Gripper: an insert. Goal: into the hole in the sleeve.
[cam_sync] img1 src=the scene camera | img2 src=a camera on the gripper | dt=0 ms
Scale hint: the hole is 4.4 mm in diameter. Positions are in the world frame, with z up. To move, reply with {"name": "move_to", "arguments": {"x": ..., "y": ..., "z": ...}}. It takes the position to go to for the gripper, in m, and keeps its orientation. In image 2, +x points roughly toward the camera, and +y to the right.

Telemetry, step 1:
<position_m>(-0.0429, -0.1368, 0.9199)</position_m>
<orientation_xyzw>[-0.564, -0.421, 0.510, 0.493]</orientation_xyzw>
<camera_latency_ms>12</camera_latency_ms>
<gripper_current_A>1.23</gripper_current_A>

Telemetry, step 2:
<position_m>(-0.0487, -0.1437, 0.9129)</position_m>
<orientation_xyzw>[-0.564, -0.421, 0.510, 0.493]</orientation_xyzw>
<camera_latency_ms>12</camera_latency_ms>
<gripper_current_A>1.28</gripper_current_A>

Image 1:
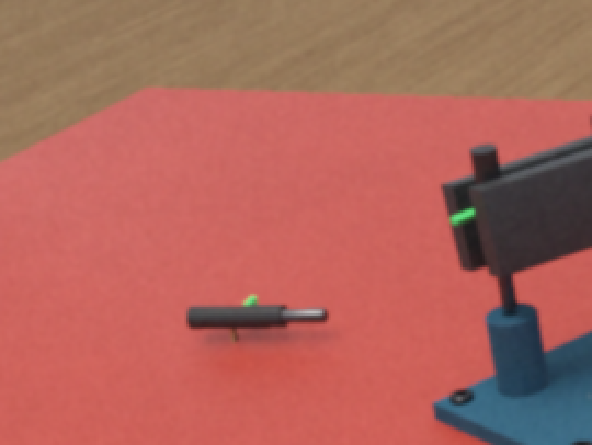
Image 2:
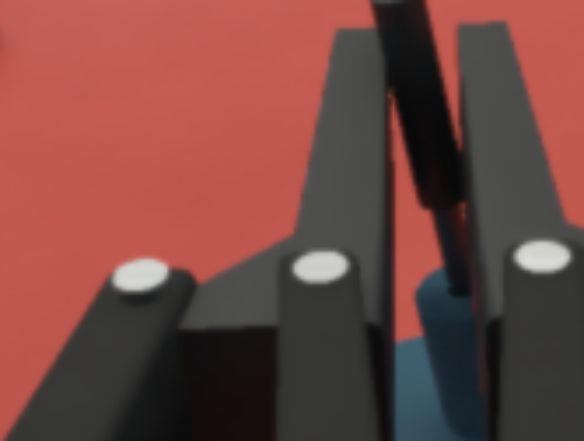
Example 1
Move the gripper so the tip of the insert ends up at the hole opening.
{"name": "move_to", "arguments": {"x": -0.0487, "y": -0.1438, "z": 0.9114}}
